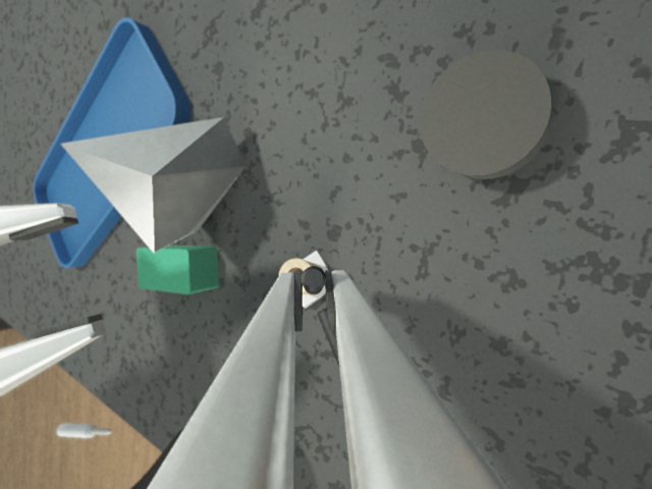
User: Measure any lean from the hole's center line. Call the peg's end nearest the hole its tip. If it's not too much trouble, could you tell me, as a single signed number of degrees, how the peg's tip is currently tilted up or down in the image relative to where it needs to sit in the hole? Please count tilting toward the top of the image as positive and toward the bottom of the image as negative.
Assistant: -4°

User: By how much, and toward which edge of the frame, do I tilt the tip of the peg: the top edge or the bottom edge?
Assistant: 4° toward the top edge

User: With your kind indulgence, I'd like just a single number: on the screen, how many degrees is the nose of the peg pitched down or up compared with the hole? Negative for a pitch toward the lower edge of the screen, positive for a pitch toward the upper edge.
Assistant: -4°

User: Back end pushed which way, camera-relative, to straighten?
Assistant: Away from the camera.

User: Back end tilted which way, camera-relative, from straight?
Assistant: Toward the camera.

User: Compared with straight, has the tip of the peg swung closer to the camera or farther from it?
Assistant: farther

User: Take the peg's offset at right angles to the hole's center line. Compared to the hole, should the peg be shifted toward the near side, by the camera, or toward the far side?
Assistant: Toward the far side, 11.1 mm.

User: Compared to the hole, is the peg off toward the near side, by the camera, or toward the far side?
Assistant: Toward the near side, 11.1 mm.

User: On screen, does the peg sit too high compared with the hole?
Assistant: No

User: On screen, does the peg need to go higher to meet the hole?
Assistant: Yes

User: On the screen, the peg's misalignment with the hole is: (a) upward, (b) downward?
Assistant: (b) downward
